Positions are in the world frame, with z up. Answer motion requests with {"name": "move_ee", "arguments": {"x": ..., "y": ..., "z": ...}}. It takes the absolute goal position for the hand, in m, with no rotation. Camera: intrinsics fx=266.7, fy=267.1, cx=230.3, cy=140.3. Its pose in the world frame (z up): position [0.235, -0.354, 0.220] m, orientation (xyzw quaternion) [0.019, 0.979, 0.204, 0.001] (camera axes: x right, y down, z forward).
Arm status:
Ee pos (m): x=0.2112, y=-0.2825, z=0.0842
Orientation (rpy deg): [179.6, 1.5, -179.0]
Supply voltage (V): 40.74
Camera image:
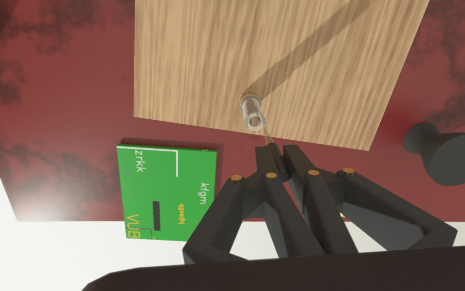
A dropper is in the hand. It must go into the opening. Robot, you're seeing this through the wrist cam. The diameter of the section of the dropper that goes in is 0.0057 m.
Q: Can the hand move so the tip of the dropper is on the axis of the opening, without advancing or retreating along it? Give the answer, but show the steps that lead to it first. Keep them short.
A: Now at x=0.2112, y=-0.2825, z=0.0842
Move by x=0.0063, y=-0.0032, z=0.0000
x: 0.2112 + 0.0063 = 0.2175
y: -0.2825 - 0.0032 = -0.2857
z: 0.0842 + 0.0000 = 0.0842
=> {"name": "move_ee", "arguments": {"x": 0.2175, "y": -0.2857, "z": 0.0842}}
